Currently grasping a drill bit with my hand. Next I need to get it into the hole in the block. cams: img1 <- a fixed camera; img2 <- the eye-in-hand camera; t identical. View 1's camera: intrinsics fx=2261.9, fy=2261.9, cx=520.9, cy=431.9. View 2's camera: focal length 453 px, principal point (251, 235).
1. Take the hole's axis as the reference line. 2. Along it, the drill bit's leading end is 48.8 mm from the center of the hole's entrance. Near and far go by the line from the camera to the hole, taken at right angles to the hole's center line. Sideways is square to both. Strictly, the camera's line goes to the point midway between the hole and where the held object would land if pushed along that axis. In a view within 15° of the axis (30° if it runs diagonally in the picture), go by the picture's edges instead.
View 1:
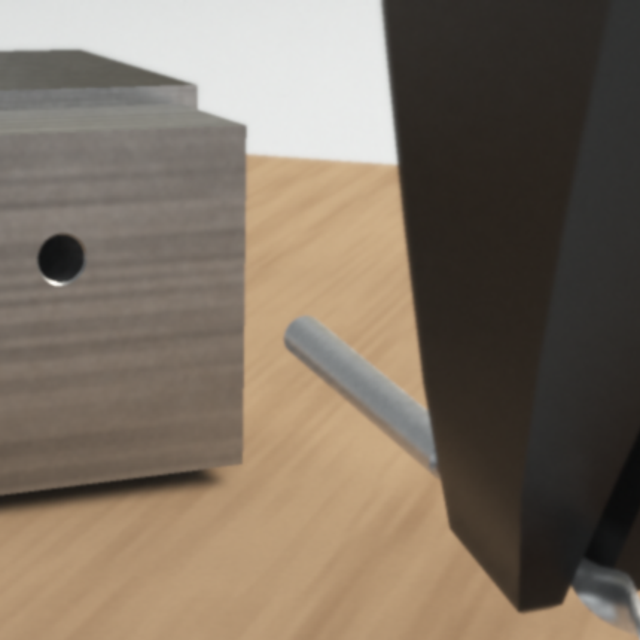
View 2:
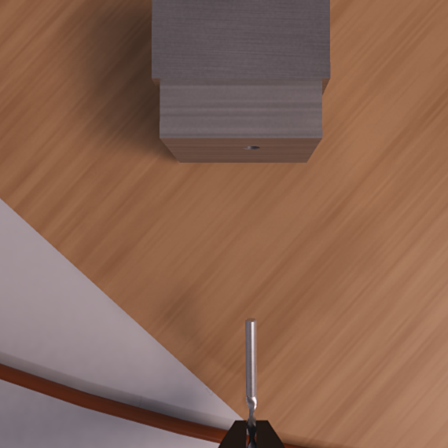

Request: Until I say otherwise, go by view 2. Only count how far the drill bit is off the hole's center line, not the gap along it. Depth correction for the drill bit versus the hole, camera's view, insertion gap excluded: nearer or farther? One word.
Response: farther
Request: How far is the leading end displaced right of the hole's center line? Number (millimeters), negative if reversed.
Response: -0.2
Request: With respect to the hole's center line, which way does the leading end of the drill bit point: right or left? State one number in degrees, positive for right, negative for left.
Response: -0.4
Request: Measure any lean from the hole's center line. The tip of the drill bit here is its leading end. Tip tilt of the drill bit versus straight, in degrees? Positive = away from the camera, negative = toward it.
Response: -9.9°
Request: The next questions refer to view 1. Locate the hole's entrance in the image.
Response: (62, 259)
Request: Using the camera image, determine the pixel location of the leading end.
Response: (300, 333)
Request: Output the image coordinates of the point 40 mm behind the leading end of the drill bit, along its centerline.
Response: (594, 581)
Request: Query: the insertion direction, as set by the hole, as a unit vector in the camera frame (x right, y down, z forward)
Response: [-0.53, -0.25, 0.81]
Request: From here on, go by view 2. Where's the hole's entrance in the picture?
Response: (251, 148)
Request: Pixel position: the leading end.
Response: (250, 319)
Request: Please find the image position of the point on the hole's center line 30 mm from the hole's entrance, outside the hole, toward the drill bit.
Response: (251, 251)
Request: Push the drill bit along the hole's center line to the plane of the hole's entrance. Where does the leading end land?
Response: (250, 144)
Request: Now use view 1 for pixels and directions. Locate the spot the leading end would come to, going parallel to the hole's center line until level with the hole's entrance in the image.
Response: (59, 218)
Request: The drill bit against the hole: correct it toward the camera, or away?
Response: away
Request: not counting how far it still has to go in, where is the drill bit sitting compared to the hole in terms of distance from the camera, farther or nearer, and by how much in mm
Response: nearer, 2.0 mm
